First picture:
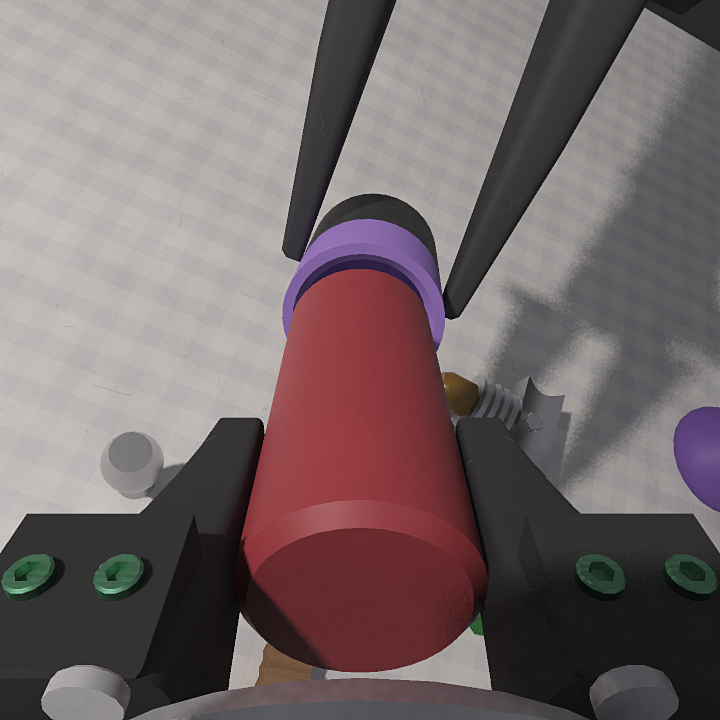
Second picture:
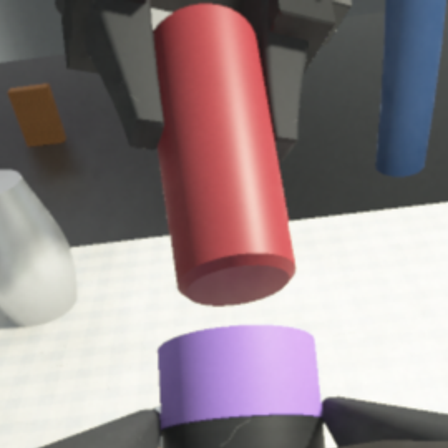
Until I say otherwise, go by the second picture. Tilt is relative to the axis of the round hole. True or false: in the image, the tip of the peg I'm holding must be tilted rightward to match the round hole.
False
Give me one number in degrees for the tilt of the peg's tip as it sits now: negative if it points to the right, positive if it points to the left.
-4°
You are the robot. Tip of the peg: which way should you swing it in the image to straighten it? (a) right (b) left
b
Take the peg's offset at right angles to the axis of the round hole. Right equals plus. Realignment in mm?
-2 mm
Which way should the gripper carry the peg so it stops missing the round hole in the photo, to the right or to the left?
It should carry it to the left.
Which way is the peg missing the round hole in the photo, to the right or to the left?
It's missing it to the right.
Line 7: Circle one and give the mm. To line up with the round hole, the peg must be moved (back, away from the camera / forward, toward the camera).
Back, away from the camera, 5 mm
